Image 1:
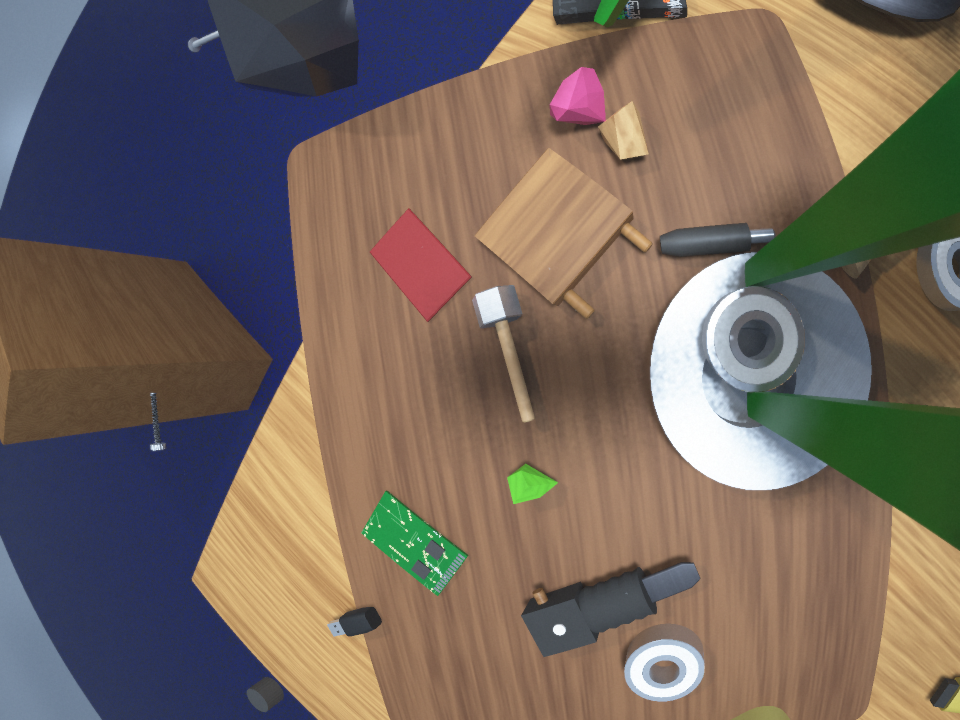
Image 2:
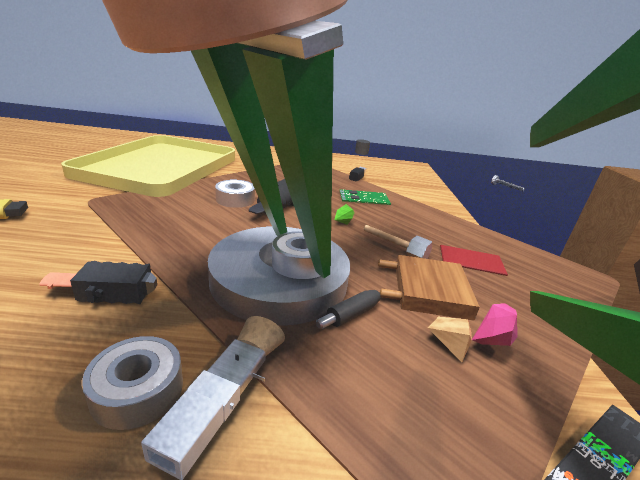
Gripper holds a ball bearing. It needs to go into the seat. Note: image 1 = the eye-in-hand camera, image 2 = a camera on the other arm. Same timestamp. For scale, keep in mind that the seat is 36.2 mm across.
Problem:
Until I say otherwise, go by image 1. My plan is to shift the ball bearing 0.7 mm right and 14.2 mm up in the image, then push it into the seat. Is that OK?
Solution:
Not yet. That move goes the wrong way. Swing the ball bearing's rear end 3° up in the image, pivoting on its leading end. Shift the ball bearing 0.7 mm right and 14.2 mm down in the image. Then slide it straight in.

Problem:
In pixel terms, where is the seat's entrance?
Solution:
(750, 377)

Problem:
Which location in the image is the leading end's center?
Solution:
(749, 338)

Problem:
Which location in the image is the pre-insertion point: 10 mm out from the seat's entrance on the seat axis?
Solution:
(755, 379)

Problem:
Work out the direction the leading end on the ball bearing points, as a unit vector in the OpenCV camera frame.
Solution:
[0.33, -0.09, 0.94]

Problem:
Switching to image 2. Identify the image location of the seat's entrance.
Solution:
(287, 254)

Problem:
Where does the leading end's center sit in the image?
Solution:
(301, 263)

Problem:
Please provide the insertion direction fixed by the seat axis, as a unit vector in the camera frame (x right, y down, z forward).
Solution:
[-0.10, 0.87, 0.47]

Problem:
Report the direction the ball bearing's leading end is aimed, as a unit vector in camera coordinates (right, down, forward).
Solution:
[-0.07, 0.90, 0.44]

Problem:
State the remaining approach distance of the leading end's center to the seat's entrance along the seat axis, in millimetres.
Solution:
1.1 mm

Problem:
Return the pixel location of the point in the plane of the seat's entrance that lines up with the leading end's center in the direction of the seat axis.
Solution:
(300, 265)

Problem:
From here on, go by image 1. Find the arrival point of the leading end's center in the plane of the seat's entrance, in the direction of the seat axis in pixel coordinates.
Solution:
(748, 338)

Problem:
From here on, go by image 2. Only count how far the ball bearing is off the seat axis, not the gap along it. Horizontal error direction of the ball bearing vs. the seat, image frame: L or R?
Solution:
R

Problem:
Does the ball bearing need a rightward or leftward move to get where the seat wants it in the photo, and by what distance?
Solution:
Leftward, 8.6 mm
